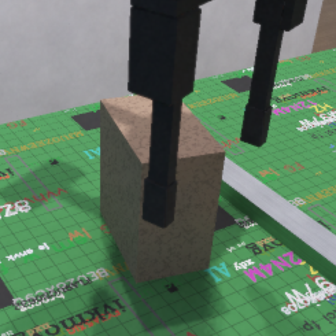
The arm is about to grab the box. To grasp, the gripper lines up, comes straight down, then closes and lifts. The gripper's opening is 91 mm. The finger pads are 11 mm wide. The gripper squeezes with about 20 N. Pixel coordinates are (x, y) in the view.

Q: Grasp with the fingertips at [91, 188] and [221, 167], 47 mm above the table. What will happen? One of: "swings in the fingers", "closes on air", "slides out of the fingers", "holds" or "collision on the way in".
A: holds
